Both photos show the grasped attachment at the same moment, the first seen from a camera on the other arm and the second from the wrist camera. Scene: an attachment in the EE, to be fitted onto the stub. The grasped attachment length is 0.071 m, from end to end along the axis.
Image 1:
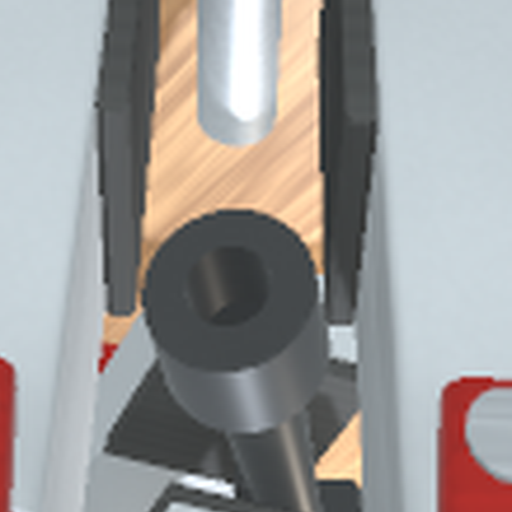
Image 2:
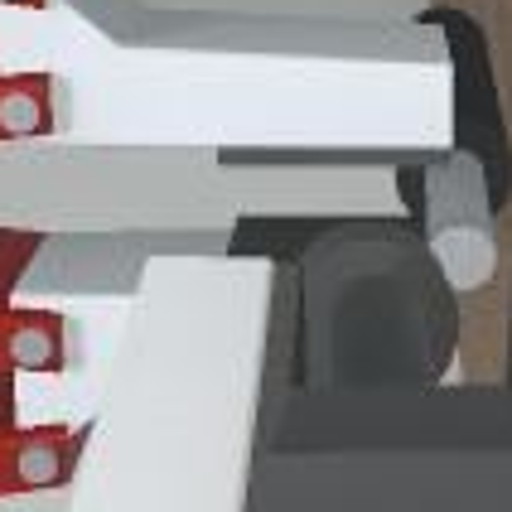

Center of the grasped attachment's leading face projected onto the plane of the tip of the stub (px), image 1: [230, 202]

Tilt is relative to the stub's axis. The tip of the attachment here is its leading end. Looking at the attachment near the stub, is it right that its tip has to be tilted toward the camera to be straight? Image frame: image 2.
Yes

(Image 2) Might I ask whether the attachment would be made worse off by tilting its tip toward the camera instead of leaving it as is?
No
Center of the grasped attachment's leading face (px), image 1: [228, 285]
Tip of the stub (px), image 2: [461, 258]
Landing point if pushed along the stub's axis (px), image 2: [372, 258]
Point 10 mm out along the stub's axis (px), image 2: [464, 293]
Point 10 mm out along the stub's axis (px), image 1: [234, 185]

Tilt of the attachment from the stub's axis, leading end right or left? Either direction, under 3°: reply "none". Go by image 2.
Left

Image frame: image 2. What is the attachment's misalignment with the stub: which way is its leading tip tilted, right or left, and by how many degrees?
Left, 4 degrees
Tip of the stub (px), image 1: [236, 114]
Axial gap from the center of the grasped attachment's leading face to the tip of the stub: 11.7 mm
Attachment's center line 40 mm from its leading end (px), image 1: [285, 489]
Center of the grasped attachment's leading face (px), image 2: [369, 299]
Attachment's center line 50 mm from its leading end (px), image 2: [398, 463]

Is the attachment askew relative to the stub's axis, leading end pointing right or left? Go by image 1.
Left

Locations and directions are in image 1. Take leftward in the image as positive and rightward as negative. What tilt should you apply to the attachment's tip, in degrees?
-10°
